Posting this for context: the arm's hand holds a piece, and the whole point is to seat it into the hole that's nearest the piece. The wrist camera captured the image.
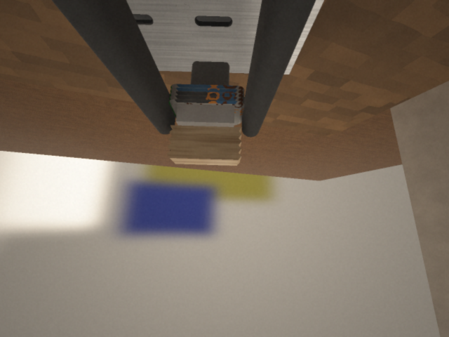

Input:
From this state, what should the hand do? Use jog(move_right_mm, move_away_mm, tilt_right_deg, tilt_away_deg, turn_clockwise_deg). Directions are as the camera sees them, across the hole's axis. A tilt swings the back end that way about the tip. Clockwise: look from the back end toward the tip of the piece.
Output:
jog(0.0, 0.0, 0, 0, 0)
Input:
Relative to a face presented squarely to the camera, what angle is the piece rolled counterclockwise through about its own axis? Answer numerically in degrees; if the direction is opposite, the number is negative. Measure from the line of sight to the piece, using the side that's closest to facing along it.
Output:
7
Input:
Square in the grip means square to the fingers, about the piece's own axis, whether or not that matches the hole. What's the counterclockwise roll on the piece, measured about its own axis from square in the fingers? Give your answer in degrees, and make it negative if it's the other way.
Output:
0
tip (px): [211, 64]
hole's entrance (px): [213, 21]
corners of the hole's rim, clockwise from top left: [195, 16], [231, 17], [231, 26], [196, 25]
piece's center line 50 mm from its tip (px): [206, 139]
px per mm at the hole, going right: 1.5
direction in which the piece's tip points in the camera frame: [0.03, -0.97, 0.24]
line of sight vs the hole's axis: 36°
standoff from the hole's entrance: 34.5 mm
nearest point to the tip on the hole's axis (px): [211, 64]
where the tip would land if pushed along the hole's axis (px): [213, 21]
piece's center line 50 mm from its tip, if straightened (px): [206, 139]
